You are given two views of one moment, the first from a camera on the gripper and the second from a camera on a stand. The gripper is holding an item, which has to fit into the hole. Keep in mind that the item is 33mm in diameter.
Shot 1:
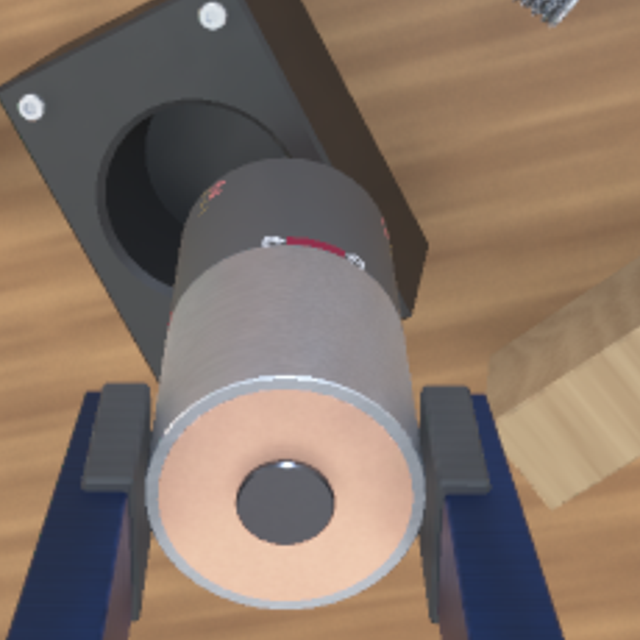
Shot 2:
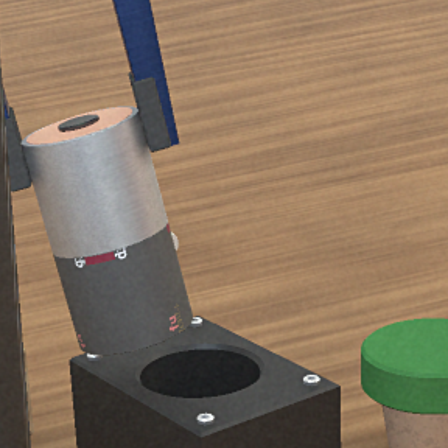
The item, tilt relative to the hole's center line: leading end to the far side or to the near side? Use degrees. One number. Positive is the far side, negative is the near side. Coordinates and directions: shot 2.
-5.6
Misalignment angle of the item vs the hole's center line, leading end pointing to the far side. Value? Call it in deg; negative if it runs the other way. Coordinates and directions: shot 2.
-5.6
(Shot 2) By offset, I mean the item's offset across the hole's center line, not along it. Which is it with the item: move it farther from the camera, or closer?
Move it closer to the camera, 1.2 mm.
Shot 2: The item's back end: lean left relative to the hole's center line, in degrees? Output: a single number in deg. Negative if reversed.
+11.0
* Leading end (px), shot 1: [285, 252]
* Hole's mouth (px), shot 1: [199, 203]
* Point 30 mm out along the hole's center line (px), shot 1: [150, 270]
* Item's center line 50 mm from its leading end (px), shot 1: [285, 442]
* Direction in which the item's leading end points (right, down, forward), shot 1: [0.00, -0.36, 0.93]
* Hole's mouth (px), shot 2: [199, 369]
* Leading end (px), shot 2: [136, 332]
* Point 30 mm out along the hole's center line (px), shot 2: [194, 271]
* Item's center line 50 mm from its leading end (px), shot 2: [89, 163]
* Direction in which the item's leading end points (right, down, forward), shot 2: [0.28, 0.90, 0.32]
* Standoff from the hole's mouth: 1.22 cm
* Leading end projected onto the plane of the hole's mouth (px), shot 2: [139, 371]
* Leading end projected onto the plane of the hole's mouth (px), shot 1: [298, 225]
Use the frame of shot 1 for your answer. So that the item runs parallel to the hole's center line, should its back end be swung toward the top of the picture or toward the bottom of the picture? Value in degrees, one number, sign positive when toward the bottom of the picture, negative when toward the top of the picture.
-6.5
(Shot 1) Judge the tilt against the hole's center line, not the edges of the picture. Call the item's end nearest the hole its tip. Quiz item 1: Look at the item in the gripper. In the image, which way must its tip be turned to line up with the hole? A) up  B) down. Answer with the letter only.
B
